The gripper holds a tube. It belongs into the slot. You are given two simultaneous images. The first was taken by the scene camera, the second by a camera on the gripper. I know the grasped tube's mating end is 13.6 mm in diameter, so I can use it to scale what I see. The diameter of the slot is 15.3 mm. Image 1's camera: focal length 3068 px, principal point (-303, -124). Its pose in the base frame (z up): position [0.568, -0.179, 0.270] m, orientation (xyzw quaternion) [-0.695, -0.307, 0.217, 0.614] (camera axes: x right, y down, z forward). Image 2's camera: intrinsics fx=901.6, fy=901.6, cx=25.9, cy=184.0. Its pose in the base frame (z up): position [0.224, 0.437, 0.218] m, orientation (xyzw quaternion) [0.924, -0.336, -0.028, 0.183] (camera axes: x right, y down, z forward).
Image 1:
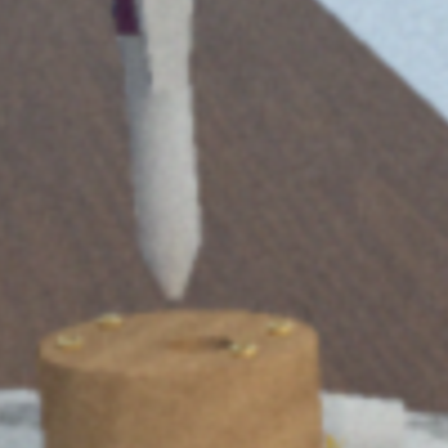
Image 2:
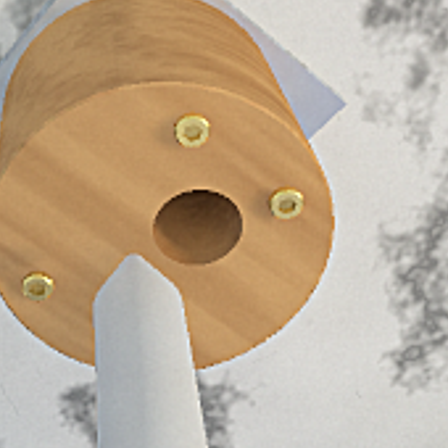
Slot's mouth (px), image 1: (198, 344)
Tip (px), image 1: (173, 297)
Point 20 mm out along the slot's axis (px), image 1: (191, 252)
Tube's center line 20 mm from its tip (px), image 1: (166, 206)
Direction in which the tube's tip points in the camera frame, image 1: [0.08, 1.00, 0.05]
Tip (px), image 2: (133, 262)
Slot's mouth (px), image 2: (197, 228)
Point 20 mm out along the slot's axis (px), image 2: (213, 297)
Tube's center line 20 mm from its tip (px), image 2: (141, 339)
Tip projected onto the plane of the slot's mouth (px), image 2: (130, 235)
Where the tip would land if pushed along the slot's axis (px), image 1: (176, 335)

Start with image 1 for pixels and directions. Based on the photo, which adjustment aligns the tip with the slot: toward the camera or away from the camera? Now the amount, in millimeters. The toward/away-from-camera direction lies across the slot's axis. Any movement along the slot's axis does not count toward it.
11 mm toward

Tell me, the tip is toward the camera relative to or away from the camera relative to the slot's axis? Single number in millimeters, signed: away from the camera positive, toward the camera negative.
11

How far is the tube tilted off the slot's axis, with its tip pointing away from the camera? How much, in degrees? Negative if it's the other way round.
-0.3

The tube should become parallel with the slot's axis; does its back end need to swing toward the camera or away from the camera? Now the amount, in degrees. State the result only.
0.3 degrees toward
